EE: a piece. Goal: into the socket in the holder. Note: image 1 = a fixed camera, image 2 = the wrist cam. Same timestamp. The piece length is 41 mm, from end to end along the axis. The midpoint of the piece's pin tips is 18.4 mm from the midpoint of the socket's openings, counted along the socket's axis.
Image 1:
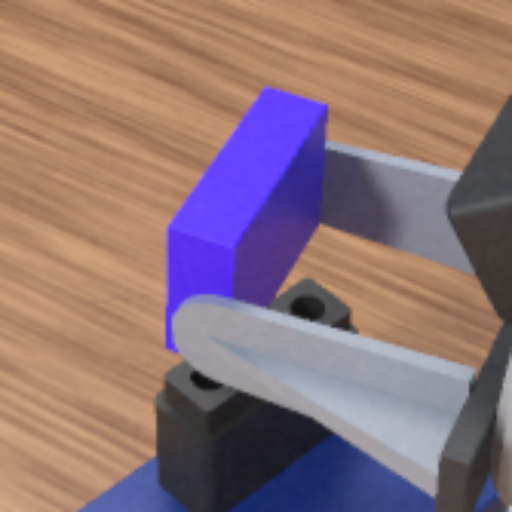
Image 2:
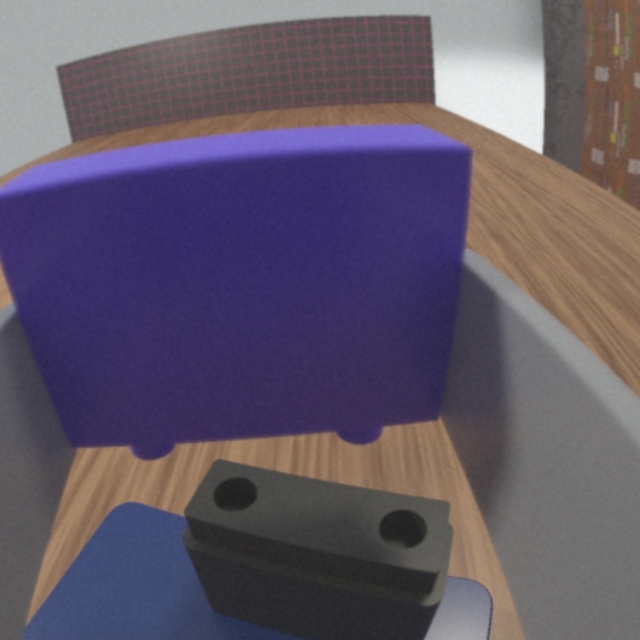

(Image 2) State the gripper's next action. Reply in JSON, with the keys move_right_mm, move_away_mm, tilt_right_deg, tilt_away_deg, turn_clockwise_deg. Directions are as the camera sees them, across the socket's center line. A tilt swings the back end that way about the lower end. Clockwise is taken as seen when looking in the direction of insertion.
{"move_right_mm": 8.2, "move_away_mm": -0.3, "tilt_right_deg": -2, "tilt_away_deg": 1, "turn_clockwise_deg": 23}
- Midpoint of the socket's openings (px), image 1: (259, 342)
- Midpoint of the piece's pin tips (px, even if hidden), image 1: (243, 308)
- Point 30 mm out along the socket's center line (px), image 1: (261, 245)
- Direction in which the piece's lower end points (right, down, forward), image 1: [-0.01, 0.76, 0.65]
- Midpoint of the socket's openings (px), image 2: (316, 512)
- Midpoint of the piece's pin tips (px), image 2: (255, 439)
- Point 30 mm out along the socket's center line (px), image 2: (308, 370)
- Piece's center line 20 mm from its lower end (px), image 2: (241, 320)
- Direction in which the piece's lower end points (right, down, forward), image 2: [0.10, 0.83, 0.55]
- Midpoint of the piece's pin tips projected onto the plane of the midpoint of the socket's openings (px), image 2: (267, 515)
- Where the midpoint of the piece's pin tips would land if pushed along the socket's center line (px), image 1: (243, 367)
